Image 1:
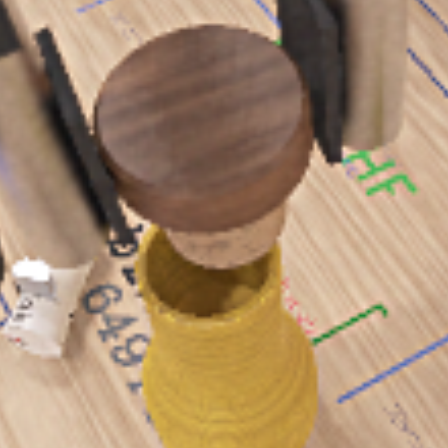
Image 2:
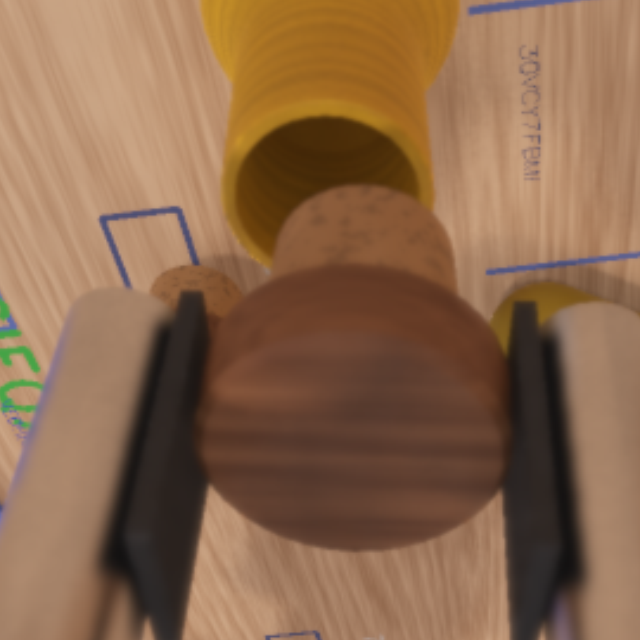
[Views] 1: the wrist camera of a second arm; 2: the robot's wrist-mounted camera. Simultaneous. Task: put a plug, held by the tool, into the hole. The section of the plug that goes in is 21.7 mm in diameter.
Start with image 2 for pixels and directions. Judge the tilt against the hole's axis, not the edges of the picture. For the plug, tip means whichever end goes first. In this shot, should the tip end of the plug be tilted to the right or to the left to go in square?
It should be tilted to the left.
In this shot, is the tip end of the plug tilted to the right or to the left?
It's tilted to the right.
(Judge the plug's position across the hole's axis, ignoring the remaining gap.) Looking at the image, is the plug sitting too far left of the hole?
No
